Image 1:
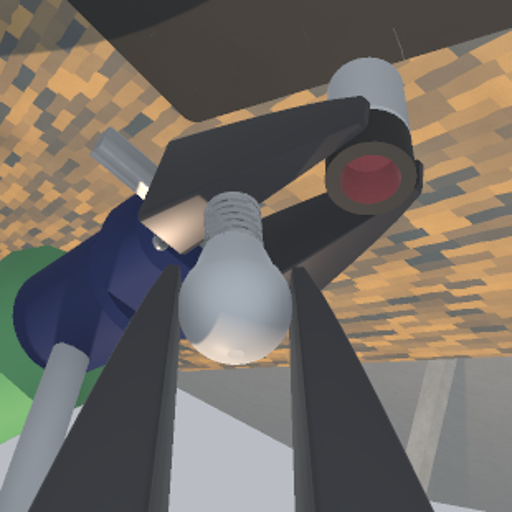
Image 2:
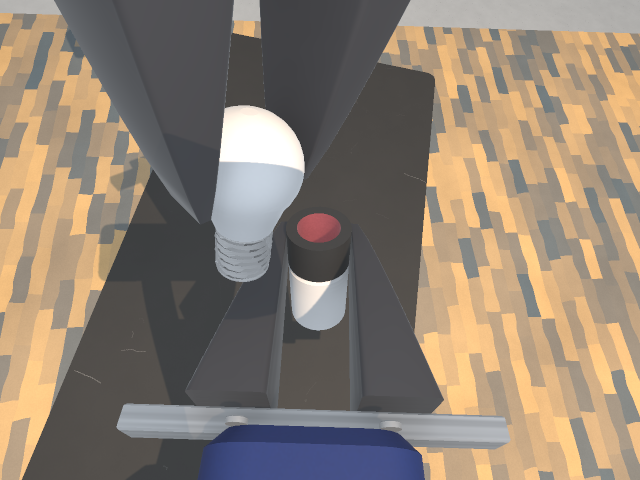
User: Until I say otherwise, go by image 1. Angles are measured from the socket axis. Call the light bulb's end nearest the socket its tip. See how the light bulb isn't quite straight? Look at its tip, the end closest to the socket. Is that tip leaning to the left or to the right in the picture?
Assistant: Left
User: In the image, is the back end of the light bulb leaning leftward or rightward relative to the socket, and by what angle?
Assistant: Rightward, 7.7°
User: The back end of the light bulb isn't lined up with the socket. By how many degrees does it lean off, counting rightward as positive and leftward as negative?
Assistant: +7.7°
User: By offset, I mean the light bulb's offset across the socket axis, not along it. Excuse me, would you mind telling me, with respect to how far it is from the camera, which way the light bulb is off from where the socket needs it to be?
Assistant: Too far from the camera
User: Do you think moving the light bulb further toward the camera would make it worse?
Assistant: No
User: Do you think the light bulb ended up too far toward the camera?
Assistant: No
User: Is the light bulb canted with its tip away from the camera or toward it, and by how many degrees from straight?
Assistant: Tip toward the camera, 5.1°
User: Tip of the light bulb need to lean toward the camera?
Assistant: No
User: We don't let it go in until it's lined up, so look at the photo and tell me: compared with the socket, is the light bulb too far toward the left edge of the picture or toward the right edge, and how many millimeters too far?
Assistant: Toward the left edge, 32.4 mm
